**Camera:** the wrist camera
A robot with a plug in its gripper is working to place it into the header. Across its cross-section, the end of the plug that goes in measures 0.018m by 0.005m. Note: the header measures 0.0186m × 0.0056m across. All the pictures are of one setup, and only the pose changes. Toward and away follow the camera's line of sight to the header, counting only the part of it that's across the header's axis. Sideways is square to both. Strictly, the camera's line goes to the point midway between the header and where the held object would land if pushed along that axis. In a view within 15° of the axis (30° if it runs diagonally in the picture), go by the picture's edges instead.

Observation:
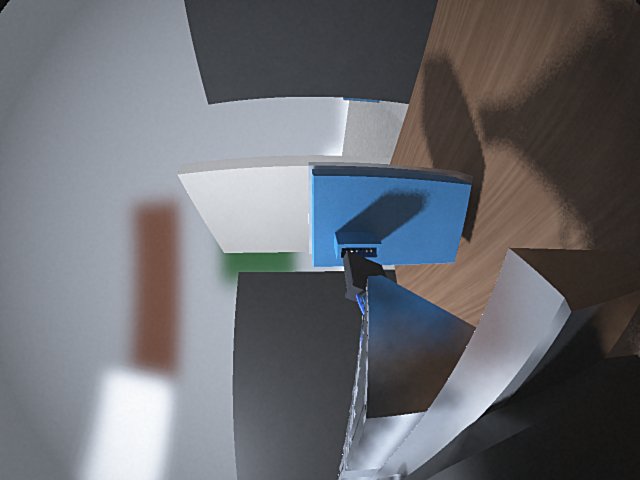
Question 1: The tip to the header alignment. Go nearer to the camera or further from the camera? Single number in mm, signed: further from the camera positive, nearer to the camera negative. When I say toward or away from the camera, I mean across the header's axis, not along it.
1.8
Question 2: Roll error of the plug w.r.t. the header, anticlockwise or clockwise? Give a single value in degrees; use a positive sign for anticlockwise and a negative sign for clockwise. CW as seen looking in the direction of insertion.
-24
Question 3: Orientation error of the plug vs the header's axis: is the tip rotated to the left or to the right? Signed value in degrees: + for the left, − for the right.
-3
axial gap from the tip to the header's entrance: 12.0 mm

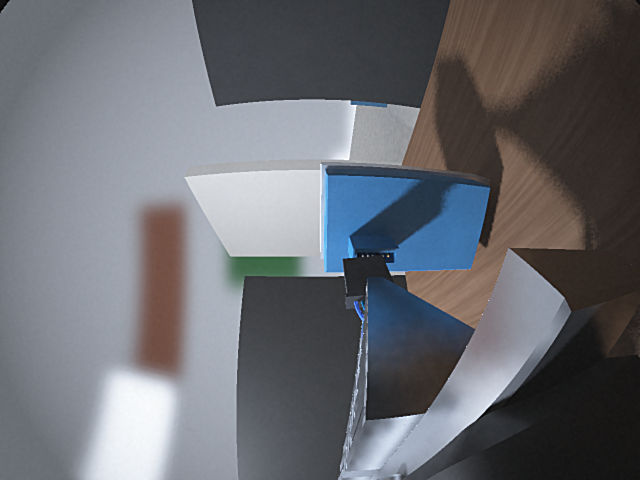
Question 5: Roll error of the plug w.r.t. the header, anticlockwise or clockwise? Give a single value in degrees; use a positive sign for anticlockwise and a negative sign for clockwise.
6
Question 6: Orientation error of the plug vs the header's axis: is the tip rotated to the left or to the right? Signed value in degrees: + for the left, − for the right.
-2
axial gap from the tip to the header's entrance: 3.2 mm

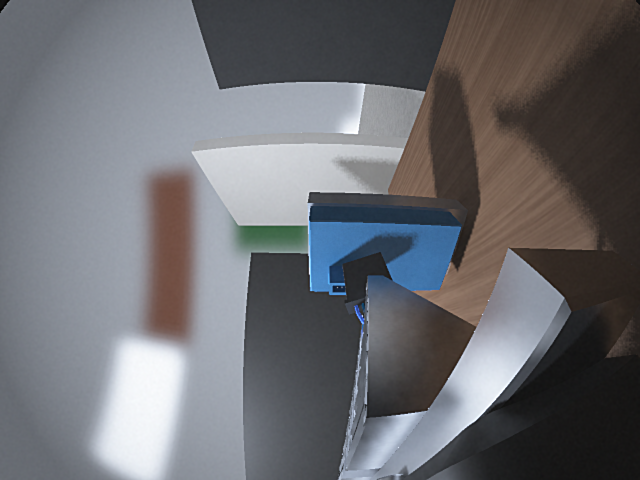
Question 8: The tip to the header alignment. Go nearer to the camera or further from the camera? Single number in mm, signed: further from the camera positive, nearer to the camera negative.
30.2
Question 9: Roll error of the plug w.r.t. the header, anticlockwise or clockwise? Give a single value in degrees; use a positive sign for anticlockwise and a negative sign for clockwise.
21
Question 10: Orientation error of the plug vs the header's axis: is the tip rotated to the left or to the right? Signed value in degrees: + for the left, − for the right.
2
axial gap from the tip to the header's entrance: 16.1 mm

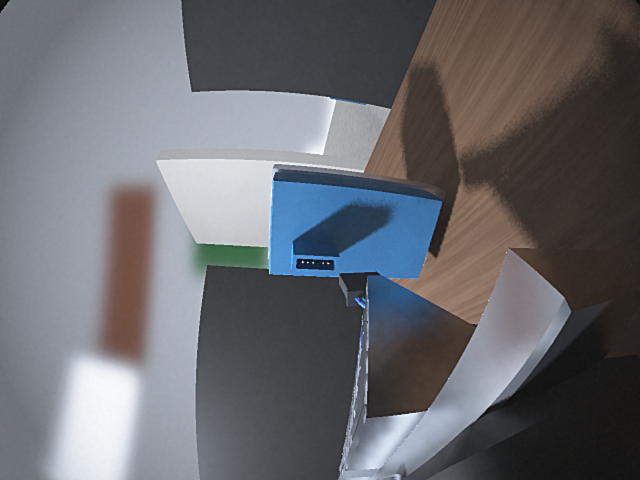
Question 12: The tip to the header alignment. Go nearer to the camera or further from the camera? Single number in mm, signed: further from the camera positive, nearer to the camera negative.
-7.6
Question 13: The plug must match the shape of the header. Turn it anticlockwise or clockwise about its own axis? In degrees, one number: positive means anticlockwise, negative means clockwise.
-6
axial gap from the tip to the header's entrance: 9.5 mm

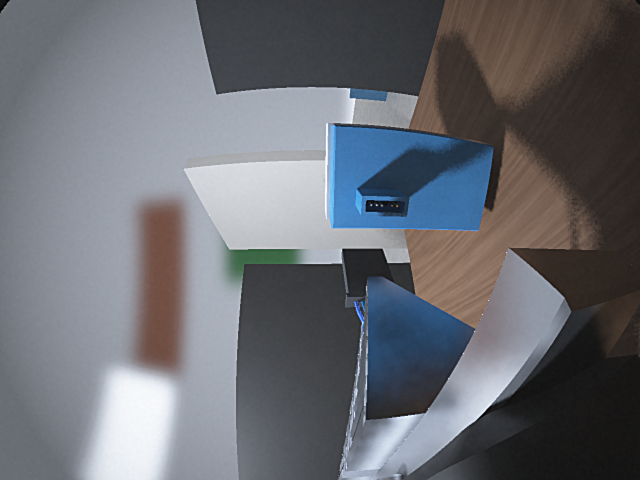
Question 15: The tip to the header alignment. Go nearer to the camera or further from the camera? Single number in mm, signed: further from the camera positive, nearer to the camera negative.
-8.6
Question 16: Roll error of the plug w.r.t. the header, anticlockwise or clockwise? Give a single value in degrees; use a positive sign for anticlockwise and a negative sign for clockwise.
0
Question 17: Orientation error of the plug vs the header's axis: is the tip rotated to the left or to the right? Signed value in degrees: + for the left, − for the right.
-6
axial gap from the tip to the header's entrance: 10.3 mm

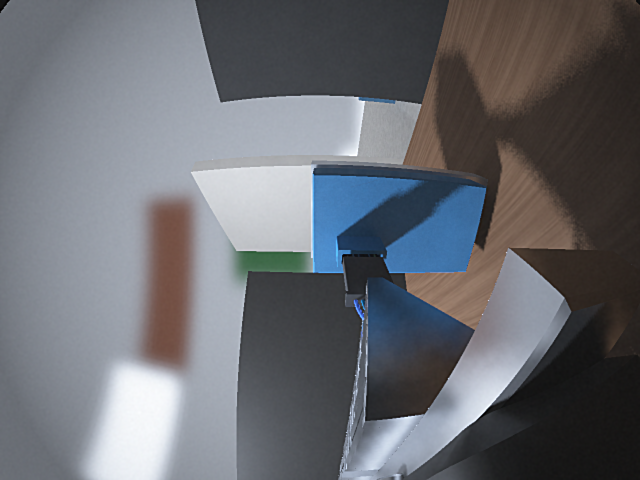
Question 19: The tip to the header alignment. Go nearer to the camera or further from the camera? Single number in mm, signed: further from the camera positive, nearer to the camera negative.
0.0
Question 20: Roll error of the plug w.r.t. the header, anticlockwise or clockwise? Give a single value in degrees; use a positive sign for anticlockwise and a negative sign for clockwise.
0
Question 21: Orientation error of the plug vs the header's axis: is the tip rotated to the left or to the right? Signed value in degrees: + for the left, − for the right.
0
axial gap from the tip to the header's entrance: 1.7 mm

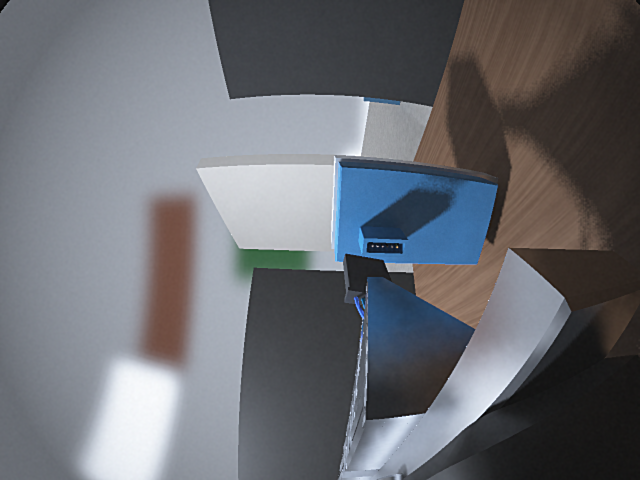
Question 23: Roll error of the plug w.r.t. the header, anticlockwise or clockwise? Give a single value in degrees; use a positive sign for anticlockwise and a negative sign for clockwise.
-9
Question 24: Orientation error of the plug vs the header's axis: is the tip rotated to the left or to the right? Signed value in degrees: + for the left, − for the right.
0
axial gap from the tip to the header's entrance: 8.8 mm

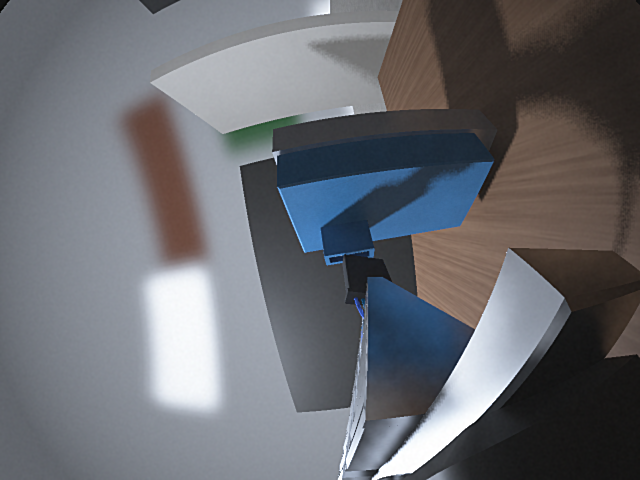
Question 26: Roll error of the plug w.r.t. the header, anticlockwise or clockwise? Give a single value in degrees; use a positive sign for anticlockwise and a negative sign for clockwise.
-18
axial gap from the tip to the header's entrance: 3.0 mm
